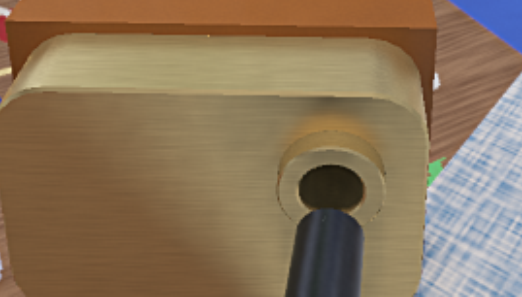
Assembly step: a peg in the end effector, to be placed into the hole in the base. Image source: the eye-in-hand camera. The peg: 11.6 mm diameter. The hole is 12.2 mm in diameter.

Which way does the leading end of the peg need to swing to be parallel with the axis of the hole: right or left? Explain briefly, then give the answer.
Leading end at [330, 232]
10 mm back along its center line: [324, 282]
If it were straight, that would be at [329, 283]
The difference has a component of 5.3 px left
At about 6.34 px/mm, that's 5.3 / 6.34 = 0.8 mm
Its back end leans asin(0.8 / 10) = 5° that way, so its leading end points right
Final answer: left
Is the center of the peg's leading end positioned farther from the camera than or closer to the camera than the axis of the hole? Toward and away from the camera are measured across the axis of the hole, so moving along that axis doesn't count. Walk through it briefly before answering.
Leading end at [330, 232], hole at [331, 192]
Gap along the axis ≈ 13.3 mm
Pushed straight in, it lands at [331, 175]
Its miss has a component of 17.5 px closer to the camera
Scale that way ≈ 4.31 px/mm
Offset = 17.5 / 4.31 = 4.1 mm
Final answer: closer
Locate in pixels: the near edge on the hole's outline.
[331, 166]
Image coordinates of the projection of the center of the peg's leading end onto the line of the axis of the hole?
[329, 251]
